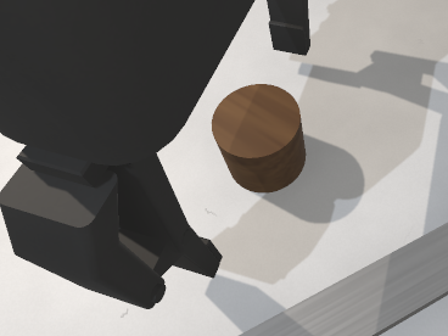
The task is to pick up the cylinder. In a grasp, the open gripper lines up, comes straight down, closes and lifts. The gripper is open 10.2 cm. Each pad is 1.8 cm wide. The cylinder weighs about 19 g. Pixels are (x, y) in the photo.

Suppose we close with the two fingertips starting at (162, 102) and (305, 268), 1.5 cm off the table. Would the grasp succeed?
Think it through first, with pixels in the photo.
Way in: clear.
The fingers overlap it by 1.6 cm from their tips.
They meet a corner or a slope.
That's too steep for friction to hold.
Answer: No.
